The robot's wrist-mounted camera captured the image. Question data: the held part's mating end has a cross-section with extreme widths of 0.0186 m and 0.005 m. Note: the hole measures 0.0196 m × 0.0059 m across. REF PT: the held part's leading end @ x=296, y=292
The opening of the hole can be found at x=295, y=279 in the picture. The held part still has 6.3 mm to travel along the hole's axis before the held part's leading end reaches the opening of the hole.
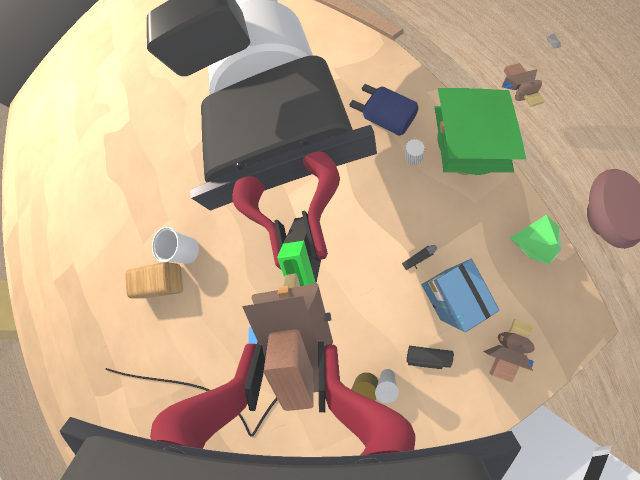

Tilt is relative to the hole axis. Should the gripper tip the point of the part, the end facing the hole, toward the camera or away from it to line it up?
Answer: Toward the camera

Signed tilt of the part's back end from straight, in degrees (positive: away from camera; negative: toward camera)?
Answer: -3°

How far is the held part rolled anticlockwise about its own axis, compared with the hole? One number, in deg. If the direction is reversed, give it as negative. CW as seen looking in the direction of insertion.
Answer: -1

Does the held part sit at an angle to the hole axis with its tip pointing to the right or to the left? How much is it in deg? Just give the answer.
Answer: Left, 7°

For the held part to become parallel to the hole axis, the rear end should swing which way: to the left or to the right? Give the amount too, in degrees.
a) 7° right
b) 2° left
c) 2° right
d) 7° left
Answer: d

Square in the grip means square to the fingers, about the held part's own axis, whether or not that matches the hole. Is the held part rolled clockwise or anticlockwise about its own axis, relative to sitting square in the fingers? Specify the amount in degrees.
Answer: Anticlockwise, 11°

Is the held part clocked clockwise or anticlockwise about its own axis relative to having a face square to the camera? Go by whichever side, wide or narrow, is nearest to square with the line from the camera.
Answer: Anticlockwise

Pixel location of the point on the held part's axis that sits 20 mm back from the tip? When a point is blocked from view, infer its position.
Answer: x=293, y=325

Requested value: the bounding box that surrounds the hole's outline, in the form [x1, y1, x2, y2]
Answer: [283, 259, 306, 298]

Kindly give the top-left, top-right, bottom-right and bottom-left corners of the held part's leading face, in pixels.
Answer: x=284, y=275, x=296, y=273, x=306, y=308, x=295, y=310

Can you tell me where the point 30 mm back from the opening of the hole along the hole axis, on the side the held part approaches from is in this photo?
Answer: x=280, y=329

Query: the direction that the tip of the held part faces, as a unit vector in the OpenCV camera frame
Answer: [-0.04, -0.45, 0.89]

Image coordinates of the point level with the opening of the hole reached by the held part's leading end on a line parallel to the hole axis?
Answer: x=298, y=283
